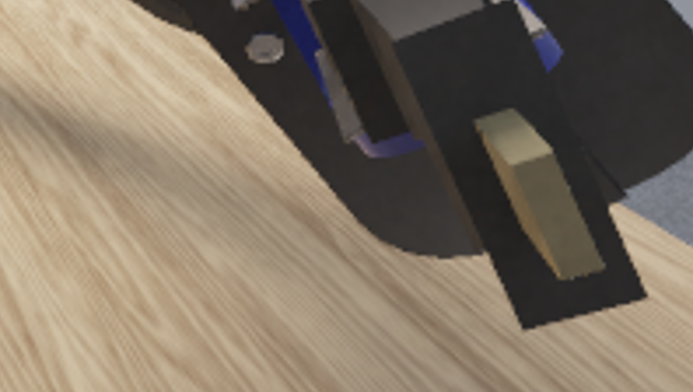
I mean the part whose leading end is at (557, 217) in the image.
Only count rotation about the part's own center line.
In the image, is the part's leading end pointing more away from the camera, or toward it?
Toward

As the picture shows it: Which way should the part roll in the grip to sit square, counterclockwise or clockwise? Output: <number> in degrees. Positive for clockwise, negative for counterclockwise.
-13

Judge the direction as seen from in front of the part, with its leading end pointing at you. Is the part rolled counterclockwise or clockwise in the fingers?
Clockwise
